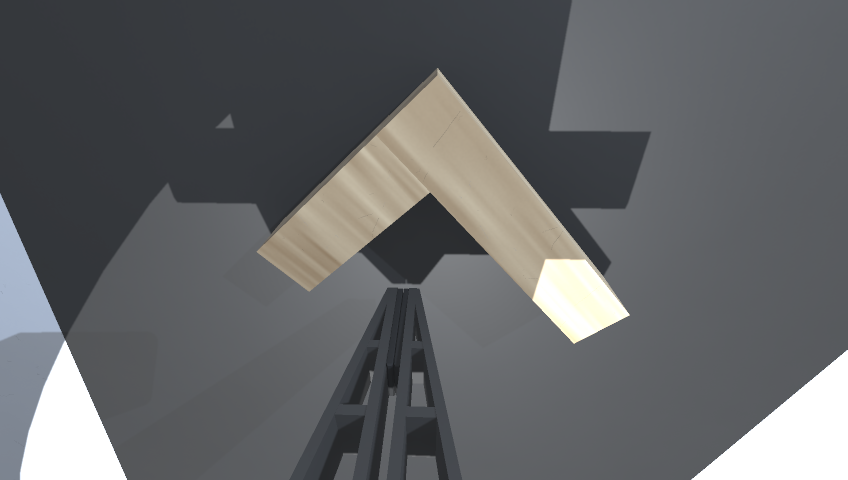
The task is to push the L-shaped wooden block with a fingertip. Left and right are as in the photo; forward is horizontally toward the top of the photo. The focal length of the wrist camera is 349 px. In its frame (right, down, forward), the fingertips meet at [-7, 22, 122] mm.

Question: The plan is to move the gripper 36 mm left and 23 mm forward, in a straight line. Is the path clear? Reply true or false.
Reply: false
